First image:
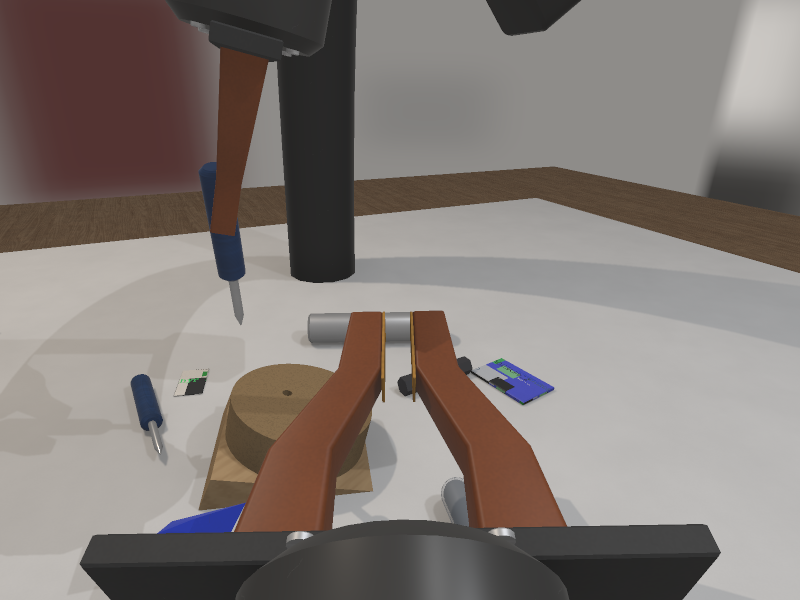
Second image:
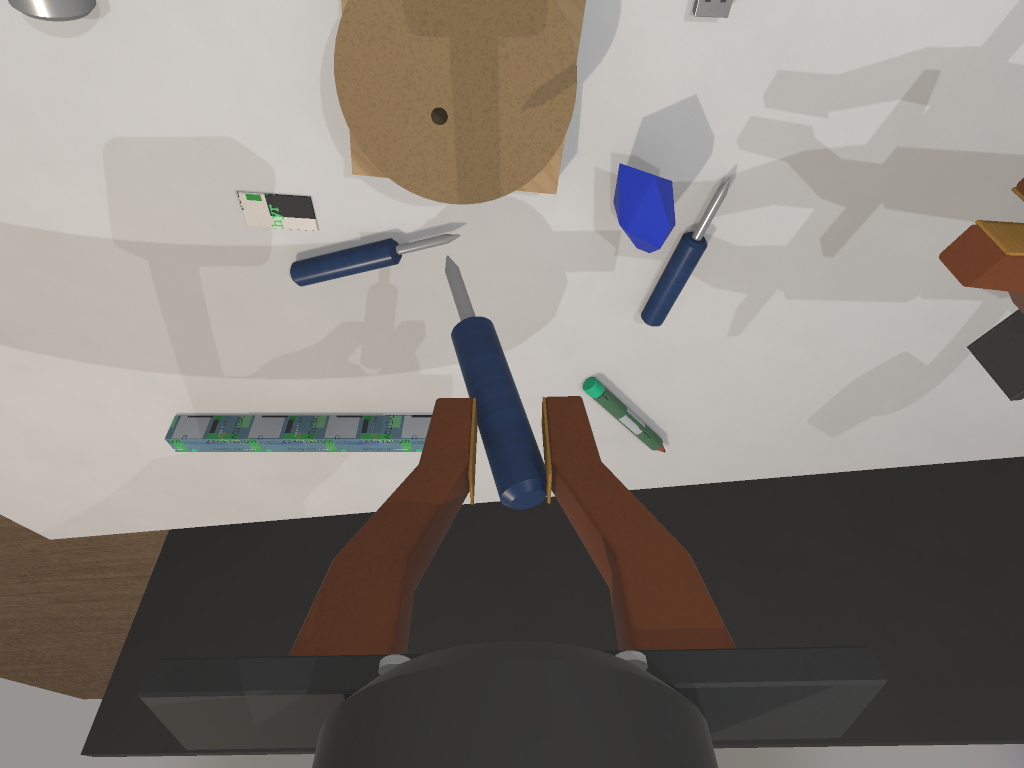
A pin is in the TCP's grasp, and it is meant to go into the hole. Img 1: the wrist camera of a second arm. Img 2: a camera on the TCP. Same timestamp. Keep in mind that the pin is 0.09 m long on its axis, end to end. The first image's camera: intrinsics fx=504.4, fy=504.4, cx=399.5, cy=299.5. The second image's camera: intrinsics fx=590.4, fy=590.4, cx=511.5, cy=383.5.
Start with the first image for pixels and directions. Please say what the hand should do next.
Swing the pin's back end 12 degrees to the right and 17 degrees away from the viewer, pivoting on its tip. Shift the pin 31 mm to the right and 7 mm away from the viewer. Then push it straight in.
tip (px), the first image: (241, 324)
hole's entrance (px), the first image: (287, 392)
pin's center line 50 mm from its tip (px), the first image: (227, 246)
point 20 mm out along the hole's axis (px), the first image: (293, 363)
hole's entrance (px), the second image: (439, 116)
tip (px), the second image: (447, 256)
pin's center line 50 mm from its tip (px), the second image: (486, 372)
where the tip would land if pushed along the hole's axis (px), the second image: (455, 204)
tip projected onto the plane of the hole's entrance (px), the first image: (230, 393)

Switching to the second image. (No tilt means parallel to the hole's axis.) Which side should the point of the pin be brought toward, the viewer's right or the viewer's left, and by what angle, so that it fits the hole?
The viewer's right, 19°

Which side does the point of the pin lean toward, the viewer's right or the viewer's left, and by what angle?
The viewer's left, 19°
